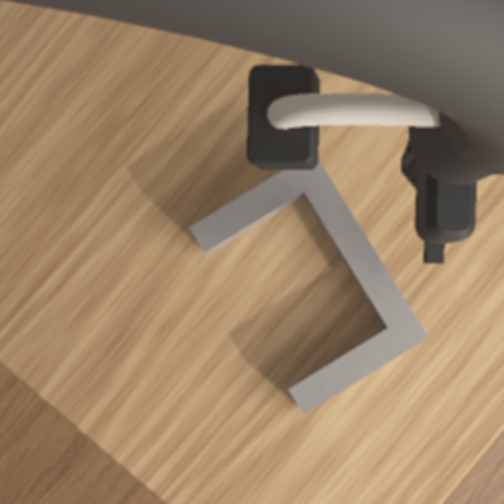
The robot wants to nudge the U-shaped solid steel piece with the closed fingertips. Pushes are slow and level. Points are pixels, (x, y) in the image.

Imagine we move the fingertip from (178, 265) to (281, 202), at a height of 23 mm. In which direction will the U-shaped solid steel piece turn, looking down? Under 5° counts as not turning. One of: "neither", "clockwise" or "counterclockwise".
clockwise
